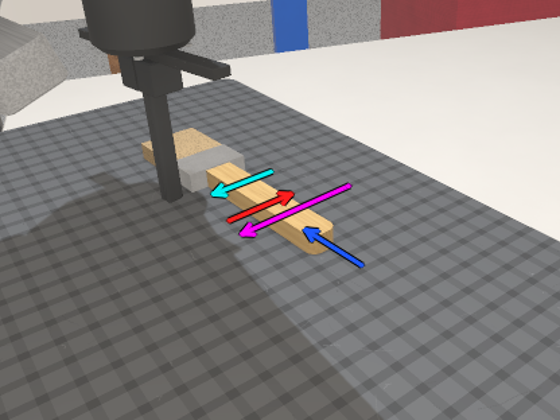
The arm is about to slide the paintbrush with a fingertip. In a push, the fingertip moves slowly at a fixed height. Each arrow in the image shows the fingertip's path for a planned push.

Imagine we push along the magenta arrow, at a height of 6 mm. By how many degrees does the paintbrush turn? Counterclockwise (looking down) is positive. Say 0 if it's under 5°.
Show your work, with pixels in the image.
The push goes from [349, 185] to [242, 233].
In the image, it goes mostly left.
The center of mass is at [221, 175].
The push's line passes below the center of mass.
Pushing left, below the center of mass, turns it clockwise.
Answer: -23
